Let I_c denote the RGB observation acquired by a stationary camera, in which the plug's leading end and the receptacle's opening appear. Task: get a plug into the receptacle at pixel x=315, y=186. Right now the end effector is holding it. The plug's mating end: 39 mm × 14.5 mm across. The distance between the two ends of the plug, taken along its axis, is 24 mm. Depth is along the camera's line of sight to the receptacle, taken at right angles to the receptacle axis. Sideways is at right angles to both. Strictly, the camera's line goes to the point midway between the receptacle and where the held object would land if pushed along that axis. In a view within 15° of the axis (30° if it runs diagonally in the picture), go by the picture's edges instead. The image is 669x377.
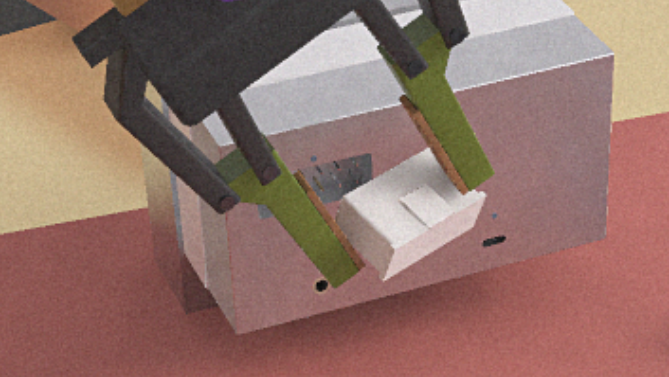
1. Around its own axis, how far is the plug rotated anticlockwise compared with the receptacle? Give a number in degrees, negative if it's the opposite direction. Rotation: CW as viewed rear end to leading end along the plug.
-5

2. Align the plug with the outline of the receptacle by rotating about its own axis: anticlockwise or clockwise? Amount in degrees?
anticlockwise, 5 degrees

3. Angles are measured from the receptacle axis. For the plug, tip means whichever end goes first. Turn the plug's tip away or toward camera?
away

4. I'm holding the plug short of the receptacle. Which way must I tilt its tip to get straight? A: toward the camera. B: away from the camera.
B

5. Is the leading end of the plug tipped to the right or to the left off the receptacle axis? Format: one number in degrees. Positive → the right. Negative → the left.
-8

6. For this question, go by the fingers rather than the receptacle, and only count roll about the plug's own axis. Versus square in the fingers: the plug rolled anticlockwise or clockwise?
clockwise

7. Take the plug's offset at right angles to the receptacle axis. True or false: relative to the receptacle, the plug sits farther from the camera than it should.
False
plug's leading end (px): (381, 186)
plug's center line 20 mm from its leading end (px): (425, 228)
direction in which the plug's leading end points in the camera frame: [-0.68, -0.69, 0.26]
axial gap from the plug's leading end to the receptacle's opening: 25.3 mm
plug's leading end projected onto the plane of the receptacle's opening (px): (351, 148)
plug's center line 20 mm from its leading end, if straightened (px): (406, 218)
